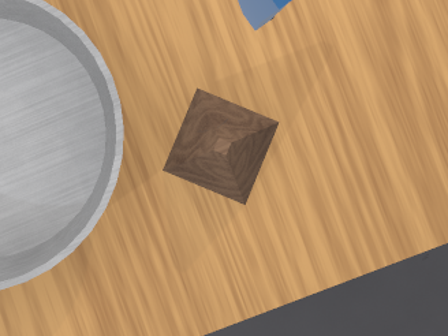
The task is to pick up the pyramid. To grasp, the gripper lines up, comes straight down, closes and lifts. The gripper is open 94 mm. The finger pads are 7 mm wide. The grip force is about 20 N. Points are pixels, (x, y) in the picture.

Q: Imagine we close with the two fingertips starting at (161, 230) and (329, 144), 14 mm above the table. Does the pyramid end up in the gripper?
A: No
